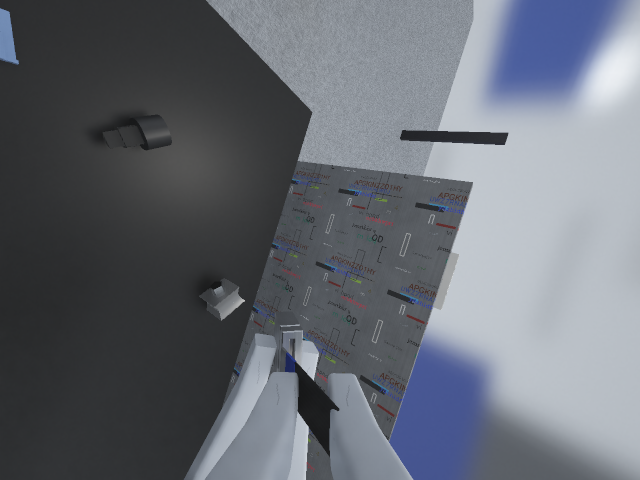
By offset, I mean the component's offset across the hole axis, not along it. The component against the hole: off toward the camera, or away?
toward the camera

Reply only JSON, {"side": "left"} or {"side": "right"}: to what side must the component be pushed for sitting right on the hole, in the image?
{"side": "right"}

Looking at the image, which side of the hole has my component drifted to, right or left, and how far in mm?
Left, 4.3 mm

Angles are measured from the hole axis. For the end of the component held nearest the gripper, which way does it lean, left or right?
right

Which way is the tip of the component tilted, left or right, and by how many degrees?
Left, 15 degrees

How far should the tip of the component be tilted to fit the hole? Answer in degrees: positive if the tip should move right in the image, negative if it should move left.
+15°

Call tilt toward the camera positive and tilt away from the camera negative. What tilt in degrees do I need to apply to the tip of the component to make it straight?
-8°
